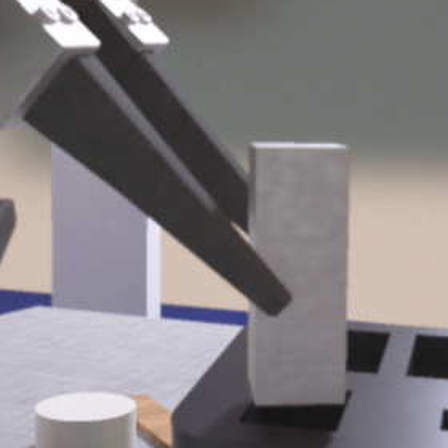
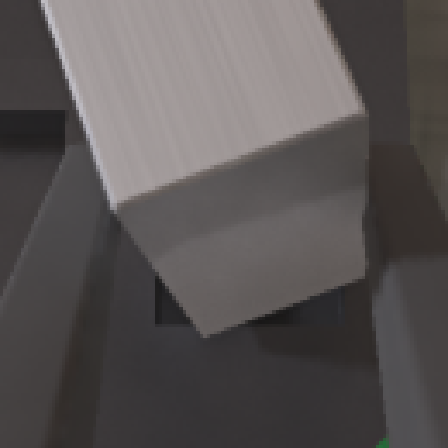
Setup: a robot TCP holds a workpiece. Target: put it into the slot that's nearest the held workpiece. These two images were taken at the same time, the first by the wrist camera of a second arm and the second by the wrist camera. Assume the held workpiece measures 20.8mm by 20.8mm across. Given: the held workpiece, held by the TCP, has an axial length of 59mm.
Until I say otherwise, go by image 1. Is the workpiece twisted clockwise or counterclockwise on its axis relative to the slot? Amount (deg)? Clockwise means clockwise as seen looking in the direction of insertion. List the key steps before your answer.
Across its tip, its midline runs from (253, 391) to (335, 390)
Matched to the slot, that would run from (254, 387) to (335, 394)
So it's rolled about 20° counterclockwise
Answer: counterclockwise, 20°
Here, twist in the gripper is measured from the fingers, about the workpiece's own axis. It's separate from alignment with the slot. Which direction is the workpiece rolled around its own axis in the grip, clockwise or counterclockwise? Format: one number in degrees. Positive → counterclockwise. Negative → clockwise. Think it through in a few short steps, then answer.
Across its tip, its midline runs from (253, 391) to (335, 390)
Square in the fingers, that would run from (254, 387) to (335, 394)
So it's rolled about 20° counterclockwise
Answer: 20
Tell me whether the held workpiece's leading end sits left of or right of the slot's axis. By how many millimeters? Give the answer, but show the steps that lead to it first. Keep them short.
Tip at (294, 390), slot at (297, 406)
Gap along the axis ≈ 4.2 mm
Pushed straight in, it lands at (294, 406)
Its miss has a component of 2.8 px left
Scale that way ≈ 4.11 px/mm
Offset = 2.8 / 4.11 = 0.7 mm
Answer: left, 0.7 mm
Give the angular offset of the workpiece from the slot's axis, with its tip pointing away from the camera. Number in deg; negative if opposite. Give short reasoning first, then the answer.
If it were straight, the workpiece would be seen about 66° from end-on
It's seen about 71° from end-on
Its back end leans 71 - 66 = 5° away from the camera, so its tip points toward the camera
Answer: -5
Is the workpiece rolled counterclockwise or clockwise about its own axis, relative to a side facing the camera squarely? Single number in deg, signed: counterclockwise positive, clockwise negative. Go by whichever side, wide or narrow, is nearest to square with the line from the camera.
8
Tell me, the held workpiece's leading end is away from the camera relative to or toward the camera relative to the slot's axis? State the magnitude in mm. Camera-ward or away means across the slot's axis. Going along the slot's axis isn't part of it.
toward, 0.5 mm
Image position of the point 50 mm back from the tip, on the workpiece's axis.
(296, 184)
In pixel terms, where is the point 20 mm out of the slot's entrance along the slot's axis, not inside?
(296, 328)
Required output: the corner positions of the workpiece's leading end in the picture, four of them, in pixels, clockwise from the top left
(250, 378), (328, 377), (342, 404), (256, 406)
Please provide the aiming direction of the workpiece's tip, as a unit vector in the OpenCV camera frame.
[-0.01, 0.99, 0.15]
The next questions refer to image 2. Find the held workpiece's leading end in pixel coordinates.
(255, 229)
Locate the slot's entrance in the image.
(250, 233)
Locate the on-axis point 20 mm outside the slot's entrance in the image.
(251, 190)
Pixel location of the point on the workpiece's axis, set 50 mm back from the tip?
(208, 85)
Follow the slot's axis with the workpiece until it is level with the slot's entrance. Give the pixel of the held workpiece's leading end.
(254, 237)
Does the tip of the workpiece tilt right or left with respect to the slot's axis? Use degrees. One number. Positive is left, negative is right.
-5
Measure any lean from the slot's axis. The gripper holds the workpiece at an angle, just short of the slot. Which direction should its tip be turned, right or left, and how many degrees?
Left, 5 degrees
